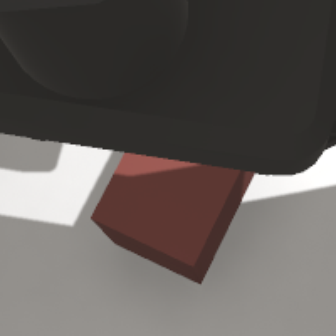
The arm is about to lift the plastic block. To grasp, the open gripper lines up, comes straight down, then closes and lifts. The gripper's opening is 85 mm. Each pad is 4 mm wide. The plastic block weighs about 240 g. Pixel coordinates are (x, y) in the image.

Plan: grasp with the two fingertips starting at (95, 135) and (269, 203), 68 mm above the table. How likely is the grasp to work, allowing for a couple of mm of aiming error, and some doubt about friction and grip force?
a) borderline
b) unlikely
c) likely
a
